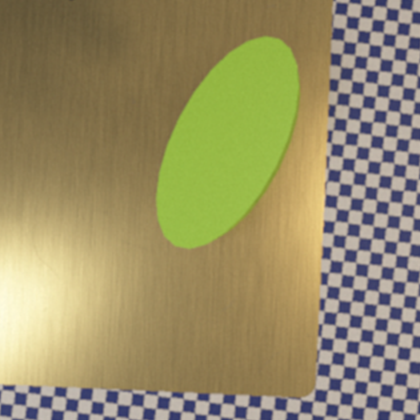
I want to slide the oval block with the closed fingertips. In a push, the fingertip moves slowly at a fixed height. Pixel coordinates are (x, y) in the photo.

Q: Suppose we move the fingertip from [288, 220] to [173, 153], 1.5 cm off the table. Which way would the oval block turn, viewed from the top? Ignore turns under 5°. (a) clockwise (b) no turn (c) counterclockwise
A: a
